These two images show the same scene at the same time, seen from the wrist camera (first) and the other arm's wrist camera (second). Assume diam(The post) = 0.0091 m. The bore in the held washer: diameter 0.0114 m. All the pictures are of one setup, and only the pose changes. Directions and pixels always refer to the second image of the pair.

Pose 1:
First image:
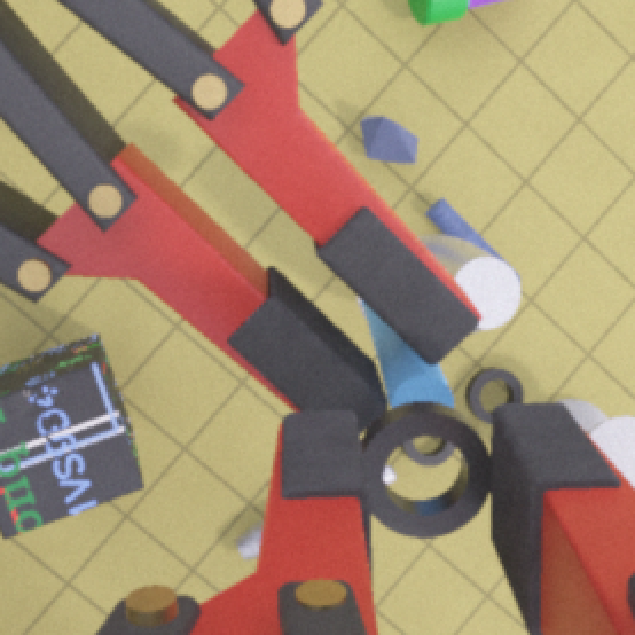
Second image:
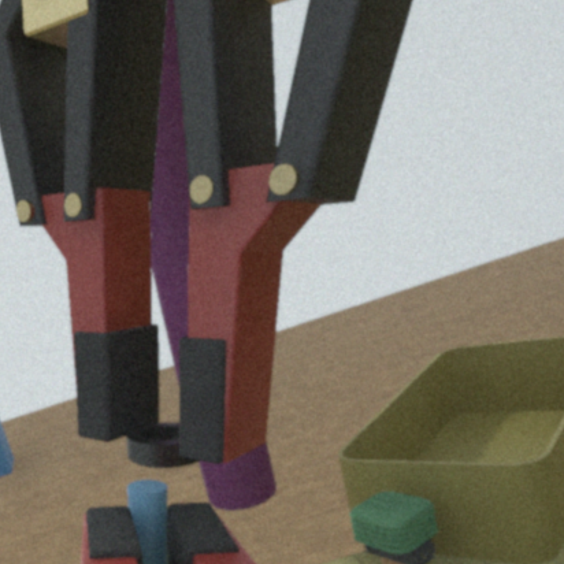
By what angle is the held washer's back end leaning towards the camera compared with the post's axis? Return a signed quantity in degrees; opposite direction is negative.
+1
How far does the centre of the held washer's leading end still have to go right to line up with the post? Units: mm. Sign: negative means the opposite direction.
-4.5

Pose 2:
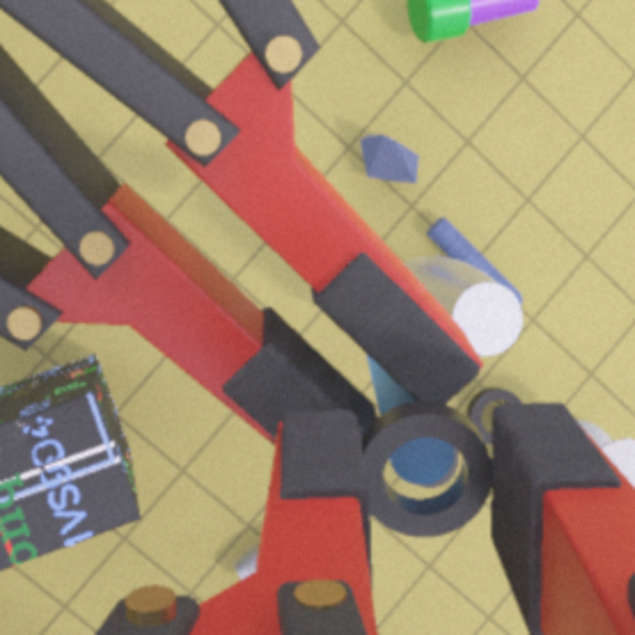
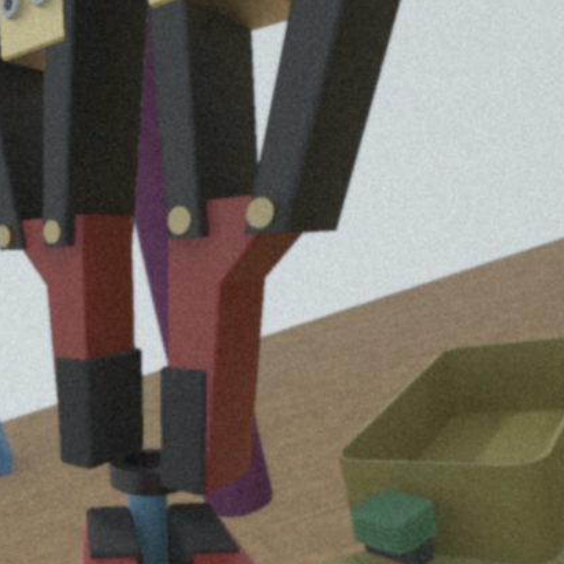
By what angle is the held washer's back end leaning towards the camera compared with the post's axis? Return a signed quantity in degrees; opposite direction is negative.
0
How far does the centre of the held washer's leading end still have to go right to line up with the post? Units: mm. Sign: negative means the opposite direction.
-0.5

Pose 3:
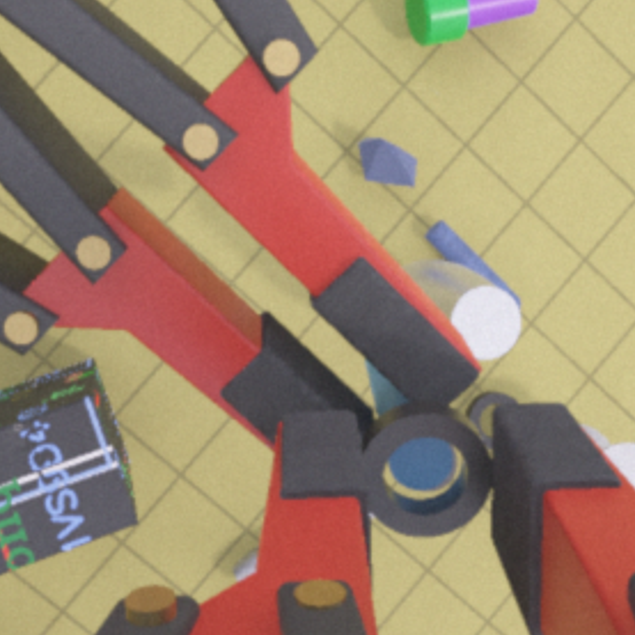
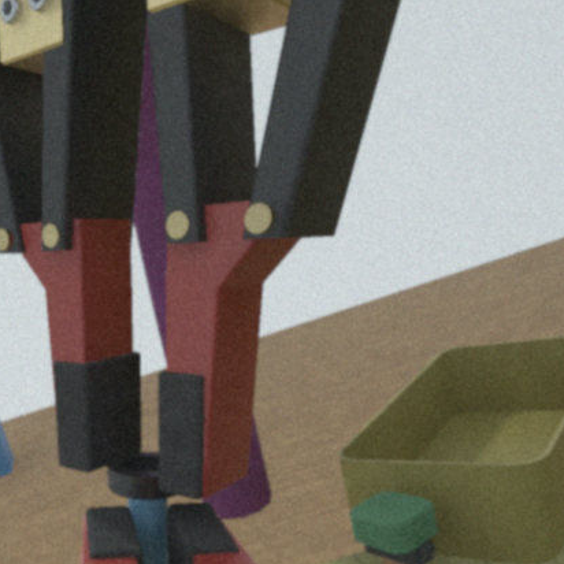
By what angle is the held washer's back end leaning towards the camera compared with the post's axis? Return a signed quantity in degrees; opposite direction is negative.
0
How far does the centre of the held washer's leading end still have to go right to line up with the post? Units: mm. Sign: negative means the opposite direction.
0.0

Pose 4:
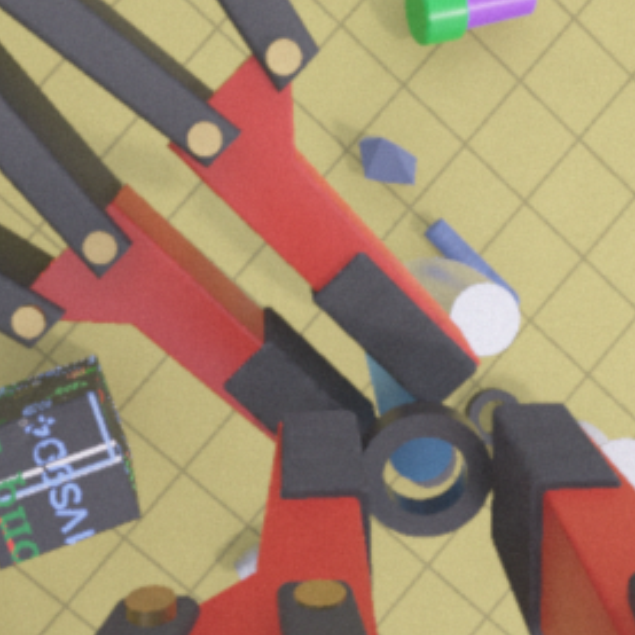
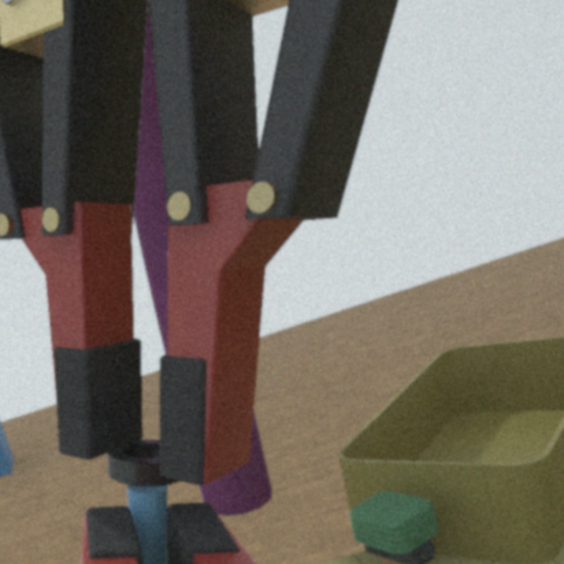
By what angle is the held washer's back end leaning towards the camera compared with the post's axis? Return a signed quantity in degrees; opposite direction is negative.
0
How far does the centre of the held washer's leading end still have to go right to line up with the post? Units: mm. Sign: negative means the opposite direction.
-0.2
